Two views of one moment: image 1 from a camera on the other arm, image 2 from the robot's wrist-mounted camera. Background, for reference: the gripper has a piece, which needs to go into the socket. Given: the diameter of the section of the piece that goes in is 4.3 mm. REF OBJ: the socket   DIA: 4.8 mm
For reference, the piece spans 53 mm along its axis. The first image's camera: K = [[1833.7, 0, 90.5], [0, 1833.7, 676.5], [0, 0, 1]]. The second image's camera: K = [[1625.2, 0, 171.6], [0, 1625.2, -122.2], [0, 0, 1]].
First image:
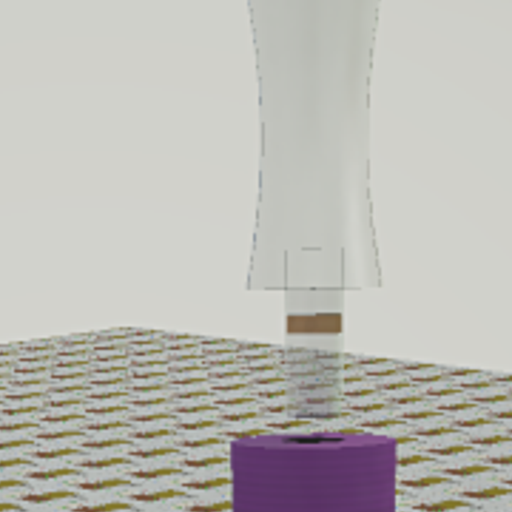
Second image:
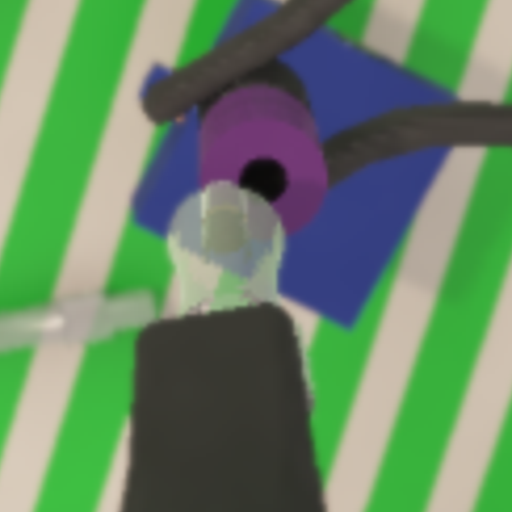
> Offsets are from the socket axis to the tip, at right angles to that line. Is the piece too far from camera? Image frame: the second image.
Yes

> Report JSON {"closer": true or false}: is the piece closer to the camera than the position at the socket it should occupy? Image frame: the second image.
{"closer": false}

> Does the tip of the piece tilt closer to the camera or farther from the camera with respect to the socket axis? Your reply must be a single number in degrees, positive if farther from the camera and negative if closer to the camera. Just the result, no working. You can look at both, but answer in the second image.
0.0
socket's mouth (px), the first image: (313, 440)
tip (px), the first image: (314, 415)
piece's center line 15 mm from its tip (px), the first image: (314, 215)
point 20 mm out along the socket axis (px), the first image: (313, 164)
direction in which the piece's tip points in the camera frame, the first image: [0.03, 0.98, 0.22]
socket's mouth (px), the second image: (263, 180)
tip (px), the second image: (223, 200)
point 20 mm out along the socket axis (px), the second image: (275, 265)
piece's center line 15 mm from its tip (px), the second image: (227, 264)
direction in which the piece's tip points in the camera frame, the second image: [0.01, -0.18, 0.98]
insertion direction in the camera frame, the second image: [0.01, -0.18, 0.98]
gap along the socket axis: 1.5 mm
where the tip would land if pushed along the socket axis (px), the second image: (222, 195)
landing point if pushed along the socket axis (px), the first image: (314, 435)
